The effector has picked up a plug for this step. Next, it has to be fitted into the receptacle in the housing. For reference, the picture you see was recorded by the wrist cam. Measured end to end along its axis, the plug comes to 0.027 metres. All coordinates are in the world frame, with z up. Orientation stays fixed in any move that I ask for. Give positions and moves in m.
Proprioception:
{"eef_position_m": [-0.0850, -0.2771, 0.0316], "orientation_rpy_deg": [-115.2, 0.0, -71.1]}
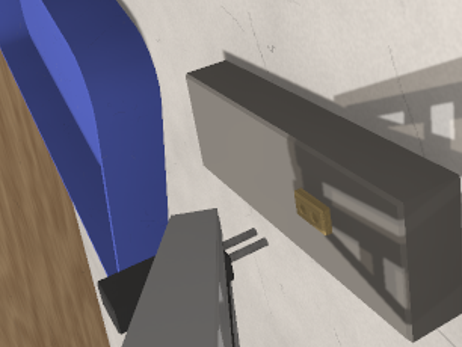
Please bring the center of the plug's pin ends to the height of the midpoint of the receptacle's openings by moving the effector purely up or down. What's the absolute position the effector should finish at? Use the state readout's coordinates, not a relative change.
[-0.0850, -0.2771, 0.0220]
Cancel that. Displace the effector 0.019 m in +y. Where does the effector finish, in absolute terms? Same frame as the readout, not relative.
[-0.0850, -0.2581, 0.0316]
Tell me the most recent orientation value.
[-115.2, 0.0, -71.1]
